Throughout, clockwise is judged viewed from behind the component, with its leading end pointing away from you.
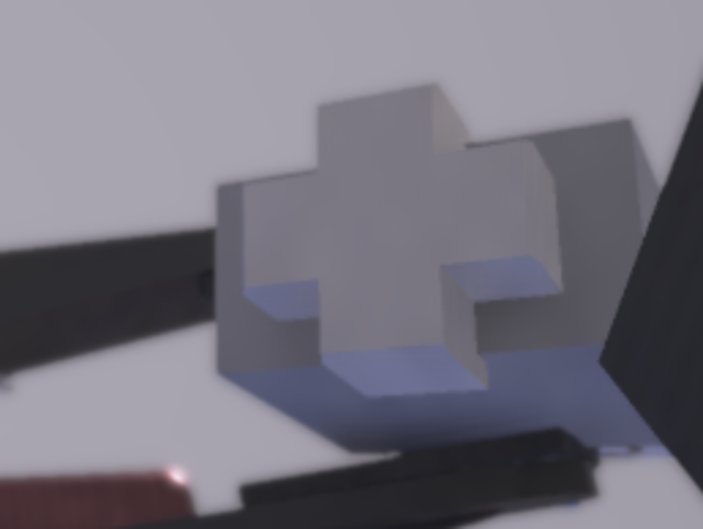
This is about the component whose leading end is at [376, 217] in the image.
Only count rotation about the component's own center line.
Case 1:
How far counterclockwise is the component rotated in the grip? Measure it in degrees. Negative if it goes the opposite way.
8
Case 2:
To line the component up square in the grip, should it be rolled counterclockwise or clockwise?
clockwise
